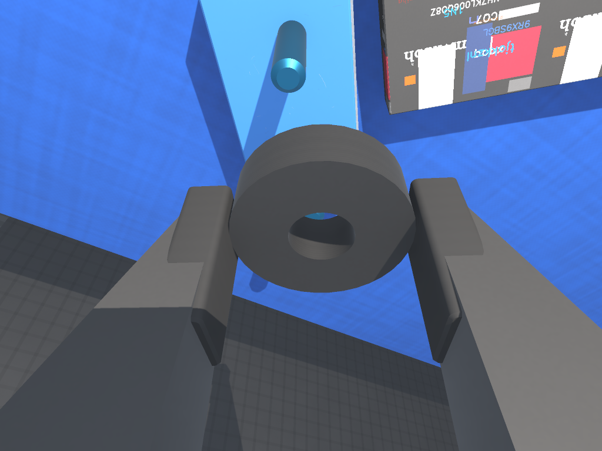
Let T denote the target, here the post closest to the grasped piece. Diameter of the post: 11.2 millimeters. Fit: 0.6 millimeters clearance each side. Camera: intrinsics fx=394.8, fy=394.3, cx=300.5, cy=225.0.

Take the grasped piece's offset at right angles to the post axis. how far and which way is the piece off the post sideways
9.0 mm right
